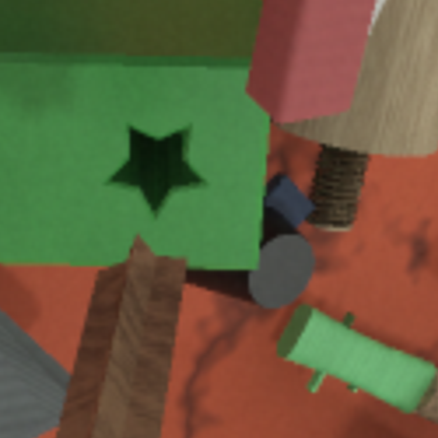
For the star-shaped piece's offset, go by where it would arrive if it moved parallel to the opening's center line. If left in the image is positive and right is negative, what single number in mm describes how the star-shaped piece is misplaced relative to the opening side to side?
+2 mm
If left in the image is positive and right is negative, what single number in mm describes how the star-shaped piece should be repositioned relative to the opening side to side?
-2 mm
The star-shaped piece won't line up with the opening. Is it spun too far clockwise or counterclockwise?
It's spun 24° too far clockwise.
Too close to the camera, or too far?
Too far.
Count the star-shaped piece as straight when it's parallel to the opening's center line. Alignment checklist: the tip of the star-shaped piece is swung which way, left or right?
right
